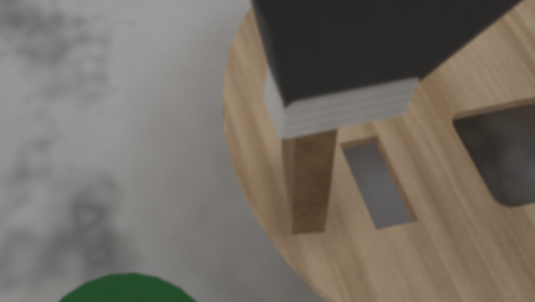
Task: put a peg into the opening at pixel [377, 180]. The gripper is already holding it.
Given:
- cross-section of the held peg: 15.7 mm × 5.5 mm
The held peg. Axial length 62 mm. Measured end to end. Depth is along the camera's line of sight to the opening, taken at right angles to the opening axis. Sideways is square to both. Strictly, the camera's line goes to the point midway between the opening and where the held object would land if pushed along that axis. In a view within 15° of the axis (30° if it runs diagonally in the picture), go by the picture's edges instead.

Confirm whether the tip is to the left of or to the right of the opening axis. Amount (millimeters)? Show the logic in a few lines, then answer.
Tip at (302, 191), opening at (377, 180)
Gap along the axis ≈ 2.5 mm
Pushed straight in, it lands at (300, 197)
Its miss has a component of 66.2 px to the left
Scale that way ≈ 5.81 px/mm
Offset = 66.2 / 5.81 = 11.4 mm
Answer: 11.4 mm left
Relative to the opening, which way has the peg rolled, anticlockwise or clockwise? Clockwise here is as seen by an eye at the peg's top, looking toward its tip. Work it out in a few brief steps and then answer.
Across its tip, its midline runs from (286, 192) to (318, 190)
Matched to the opening, that would run from (286, 195) to (317, 187)
So it's rolled about 11° clockwise
Answer: clockwise
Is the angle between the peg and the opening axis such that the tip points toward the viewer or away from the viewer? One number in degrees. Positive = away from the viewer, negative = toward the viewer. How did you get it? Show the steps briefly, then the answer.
Tip at (302, 191)
10 mm back along its center line: (303, 163)
If it were straight, that would be at (310, 162)
The difference has a component of 2.9 px toward the viewer
At about 5.24 px/mm, that's 2.9 / 5.24 = 0.6 mm
Its top leans asin(0.6 / 10) = 3° that way, so its tip points away from the viewer
Answer: 3
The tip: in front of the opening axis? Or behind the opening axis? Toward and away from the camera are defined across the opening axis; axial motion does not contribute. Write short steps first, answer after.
Tip at (302, 191), opening at (377, 180)
Gap along the axis ≈ 2.5 mm
Pushed straight in, it lands at (300, 197)
Its miss has a component of 43.8 px toward the viewer
Scale that way ≈ 4.84 px/mm
Offset = 43.8 / 4.84 = 9.0 mm
Answer: in front
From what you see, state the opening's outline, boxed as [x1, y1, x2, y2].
[338, 135, 418, 230]
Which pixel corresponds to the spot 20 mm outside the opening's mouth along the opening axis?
(404, 119)
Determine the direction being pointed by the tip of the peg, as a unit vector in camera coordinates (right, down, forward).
[0.13, 0.59, 0.79]
